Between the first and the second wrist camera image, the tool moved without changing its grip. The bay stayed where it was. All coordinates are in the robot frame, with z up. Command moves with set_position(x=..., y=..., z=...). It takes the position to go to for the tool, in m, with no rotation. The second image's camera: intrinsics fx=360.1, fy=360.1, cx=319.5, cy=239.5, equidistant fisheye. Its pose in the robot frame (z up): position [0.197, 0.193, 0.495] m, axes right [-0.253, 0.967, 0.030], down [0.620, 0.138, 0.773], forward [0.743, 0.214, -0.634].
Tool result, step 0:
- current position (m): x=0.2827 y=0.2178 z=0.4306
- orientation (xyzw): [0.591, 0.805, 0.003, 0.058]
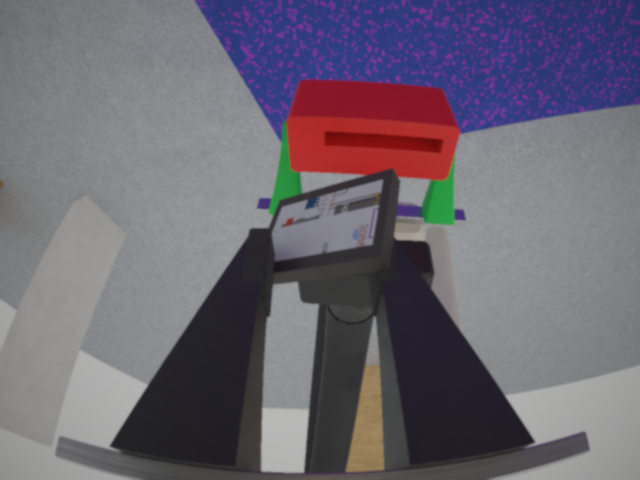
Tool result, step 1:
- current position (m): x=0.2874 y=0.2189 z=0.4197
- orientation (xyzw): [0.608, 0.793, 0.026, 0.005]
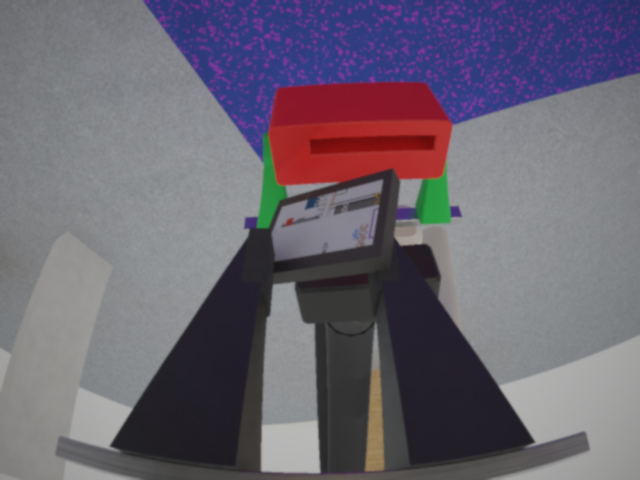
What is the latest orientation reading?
[0.608, 0.793, 0.026, 0.005]
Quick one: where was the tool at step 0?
x=0.2827 y=0.2178 z=0.4306
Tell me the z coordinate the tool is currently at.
0.4197
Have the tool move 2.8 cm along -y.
set_position(x=0.2874, y=0.1909, z=0.4197)
